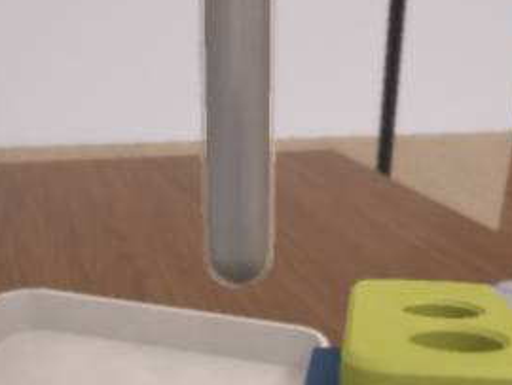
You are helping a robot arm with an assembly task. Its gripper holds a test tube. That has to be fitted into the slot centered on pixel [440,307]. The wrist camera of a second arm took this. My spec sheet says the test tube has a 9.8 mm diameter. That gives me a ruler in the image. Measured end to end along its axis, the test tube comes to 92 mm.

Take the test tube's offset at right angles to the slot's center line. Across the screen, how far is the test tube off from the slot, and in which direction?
28 mm to the left

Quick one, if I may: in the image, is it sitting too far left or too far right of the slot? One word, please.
left

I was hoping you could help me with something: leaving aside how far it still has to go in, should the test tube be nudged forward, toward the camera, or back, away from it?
forward
